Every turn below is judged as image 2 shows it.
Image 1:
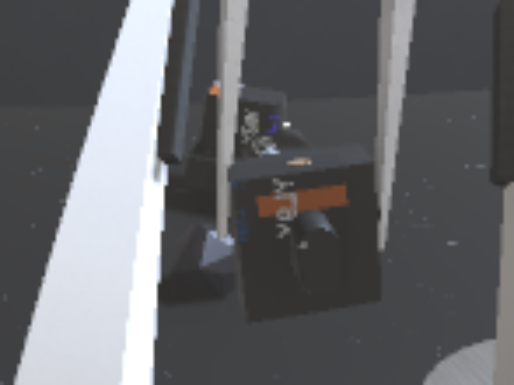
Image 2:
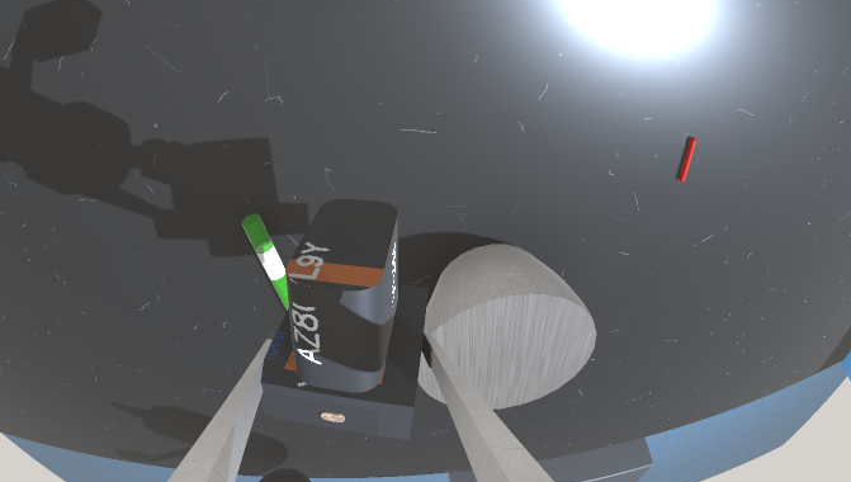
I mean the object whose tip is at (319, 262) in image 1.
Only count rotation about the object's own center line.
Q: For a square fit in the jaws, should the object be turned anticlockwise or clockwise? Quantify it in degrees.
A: anticlockwise, 14 deg
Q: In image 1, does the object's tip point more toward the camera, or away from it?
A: toward
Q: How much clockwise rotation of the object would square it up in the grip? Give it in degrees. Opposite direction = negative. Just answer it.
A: -14
